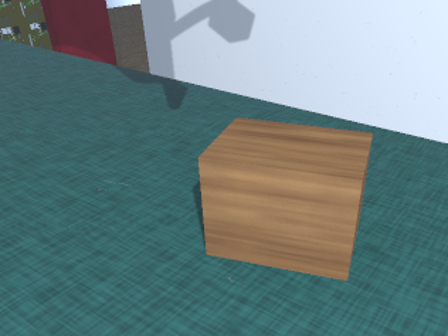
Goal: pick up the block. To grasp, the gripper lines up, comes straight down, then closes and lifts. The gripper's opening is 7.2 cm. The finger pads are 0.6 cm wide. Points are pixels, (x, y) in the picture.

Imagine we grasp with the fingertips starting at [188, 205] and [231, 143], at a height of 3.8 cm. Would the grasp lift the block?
No
